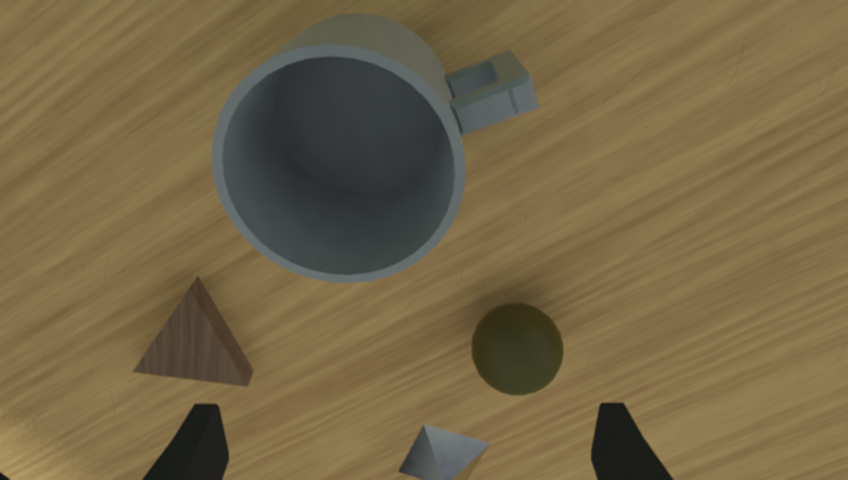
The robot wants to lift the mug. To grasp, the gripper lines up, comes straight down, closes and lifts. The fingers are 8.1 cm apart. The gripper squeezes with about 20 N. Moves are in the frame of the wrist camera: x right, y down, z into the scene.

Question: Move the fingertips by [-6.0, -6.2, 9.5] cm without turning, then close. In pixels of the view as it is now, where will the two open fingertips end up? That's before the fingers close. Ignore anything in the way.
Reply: [151, 186] and [363, 186]

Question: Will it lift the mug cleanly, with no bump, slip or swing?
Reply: Yes
